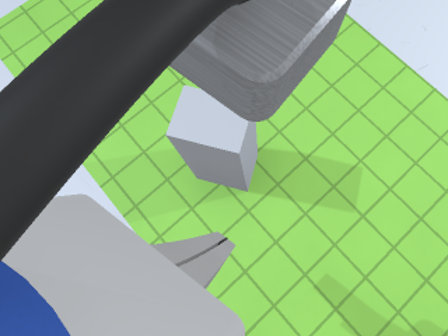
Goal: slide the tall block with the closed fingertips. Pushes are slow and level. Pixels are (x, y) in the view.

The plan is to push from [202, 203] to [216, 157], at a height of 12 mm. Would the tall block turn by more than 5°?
Yes
